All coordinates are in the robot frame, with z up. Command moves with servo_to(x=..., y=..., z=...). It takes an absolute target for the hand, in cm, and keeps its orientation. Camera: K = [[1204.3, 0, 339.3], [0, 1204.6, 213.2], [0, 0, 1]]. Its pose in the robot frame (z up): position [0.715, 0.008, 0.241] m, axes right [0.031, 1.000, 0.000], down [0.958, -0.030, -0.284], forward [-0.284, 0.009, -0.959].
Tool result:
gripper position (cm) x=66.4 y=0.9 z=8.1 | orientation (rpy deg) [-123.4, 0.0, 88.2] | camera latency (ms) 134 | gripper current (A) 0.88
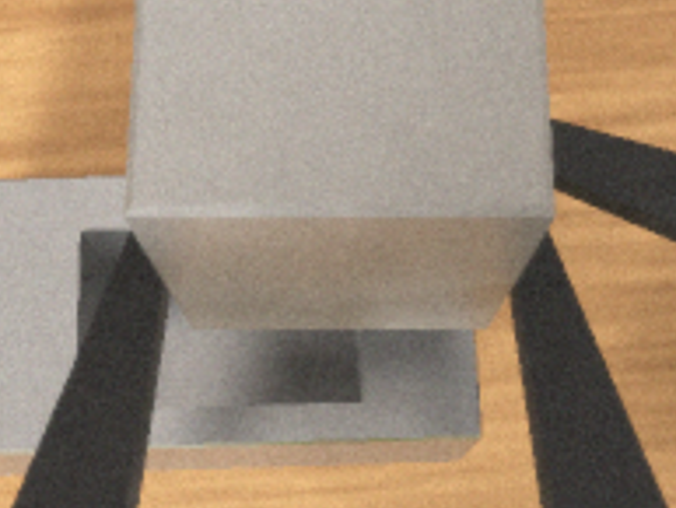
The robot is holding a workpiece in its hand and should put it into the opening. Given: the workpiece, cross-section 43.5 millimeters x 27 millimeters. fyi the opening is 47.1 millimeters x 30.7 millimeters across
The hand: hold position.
servo_to(x=66.4, y=0.9, z=8.1)
